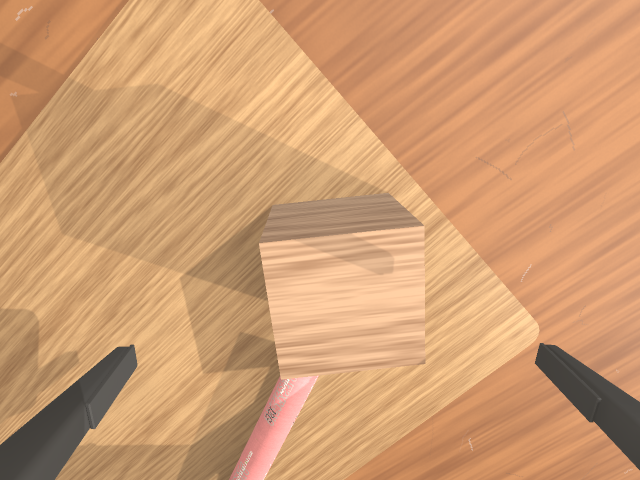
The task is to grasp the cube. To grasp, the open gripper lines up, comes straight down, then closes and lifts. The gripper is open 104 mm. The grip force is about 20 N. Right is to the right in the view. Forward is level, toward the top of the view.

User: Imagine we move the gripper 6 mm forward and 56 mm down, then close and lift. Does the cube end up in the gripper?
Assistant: Yes.

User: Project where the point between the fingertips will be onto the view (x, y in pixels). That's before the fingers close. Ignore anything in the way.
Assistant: [328, 254]
